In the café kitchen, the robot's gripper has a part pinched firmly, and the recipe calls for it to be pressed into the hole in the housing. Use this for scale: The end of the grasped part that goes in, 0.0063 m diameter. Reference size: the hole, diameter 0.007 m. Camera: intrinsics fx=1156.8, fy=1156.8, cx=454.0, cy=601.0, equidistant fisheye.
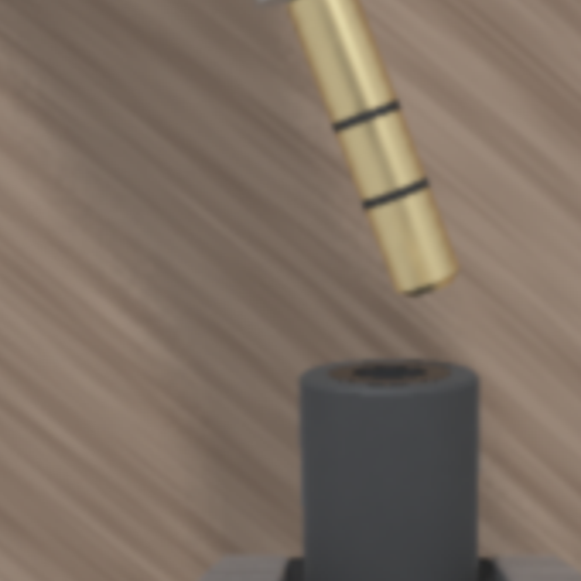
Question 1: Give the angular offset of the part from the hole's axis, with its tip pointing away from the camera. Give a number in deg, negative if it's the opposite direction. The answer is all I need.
3
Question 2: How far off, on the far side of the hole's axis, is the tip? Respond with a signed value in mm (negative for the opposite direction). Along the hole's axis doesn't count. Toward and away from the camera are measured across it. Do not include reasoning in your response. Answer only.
2.3
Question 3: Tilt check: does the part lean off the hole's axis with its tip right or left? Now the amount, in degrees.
20 degrees right
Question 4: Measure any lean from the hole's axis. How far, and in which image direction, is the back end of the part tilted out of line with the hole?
20° to the left
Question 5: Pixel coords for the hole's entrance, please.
(389, 372)
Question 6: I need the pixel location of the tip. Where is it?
(431, 288)
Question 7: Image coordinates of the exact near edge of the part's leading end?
(432, 292)
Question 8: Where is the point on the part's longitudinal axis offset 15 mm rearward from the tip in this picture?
(374, 136)
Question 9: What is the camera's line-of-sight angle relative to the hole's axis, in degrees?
80
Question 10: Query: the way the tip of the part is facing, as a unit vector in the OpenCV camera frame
[0.34, 0.85, 0.40]
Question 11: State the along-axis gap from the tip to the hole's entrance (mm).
7.5
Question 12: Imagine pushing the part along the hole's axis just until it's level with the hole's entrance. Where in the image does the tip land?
(430, 368)
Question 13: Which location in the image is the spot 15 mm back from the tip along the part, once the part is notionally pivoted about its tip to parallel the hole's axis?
(432, 126)
